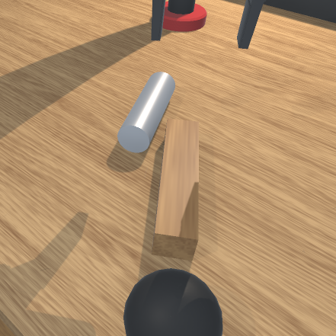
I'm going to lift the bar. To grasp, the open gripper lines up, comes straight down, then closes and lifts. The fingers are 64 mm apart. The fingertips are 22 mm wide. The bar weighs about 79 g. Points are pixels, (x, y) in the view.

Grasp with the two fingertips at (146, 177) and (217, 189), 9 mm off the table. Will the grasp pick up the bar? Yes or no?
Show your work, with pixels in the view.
Way in: clear.
The fingers overlap it by 19 mm from their tips.
Width at the pads: 32 mm
Once gripped, the pads press on it head-on.
Weight: about 79 g
Center of mass: (178, 179), 1 mm horizontally from the middle of where it's gripped
The pads can hold that.
Answer: Yes
